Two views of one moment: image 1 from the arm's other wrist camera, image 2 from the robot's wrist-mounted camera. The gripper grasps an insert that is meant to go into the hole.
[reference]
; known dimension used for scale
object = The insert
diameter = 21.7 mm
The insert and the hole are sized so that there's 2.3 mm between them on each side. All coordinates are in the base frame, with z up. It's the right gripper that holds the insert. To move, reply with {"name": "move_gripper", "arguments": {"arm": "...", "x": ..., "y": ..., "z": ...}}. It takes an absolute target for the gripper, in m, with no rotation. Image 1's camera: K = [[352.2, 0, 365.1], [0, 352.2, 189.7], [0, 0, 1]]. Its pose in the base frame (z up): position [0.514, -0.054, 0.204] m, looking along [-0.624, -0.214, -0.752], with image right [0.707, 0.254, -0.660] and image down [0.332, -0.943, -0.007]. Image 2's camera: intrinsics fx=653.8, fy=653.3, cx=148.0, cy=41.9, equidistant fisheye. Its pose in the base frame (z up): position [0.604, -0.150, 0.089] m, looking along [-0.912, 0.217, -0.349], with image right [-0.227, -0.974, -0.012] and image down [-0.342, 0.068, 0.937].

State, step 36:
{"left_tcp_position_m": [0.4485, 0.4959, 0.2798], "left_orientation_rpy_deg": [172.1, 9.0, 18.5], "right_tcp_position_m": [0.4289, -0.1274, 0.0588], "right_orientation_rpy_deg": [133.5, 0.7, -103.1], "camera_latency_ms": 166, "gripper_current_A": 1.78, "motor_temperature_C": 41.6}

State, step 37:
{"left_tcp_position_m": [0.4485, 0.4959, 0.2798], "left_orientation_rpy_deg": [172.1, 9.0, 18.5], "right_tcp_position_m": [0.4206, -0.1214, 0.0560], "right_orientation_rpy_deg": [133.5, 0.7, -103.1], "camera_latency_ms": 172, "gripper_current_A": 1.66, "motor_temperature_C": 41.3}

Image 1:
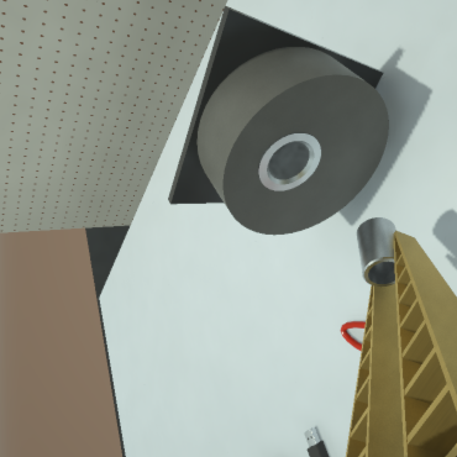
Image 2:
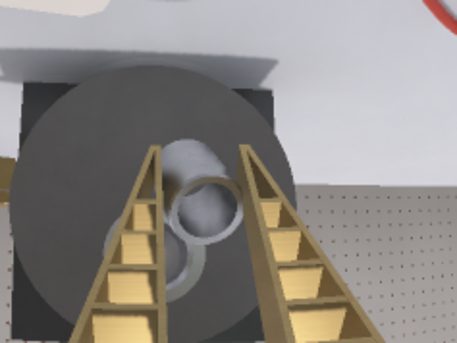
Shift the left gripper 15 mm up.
{"name": "move_gripper", "arguments": {"arm": "left", "x": 0.4485, "y": 0.4959, "z": 0.2948}}
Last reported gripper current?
1.66 A
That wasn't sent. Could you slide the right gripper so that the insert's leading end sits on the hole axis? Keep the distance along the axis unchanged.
{"name": "move_gripper", "arguments": {"arm": "right", "x": 0.4219, "y": -0.1174, "z": 0.0793}}
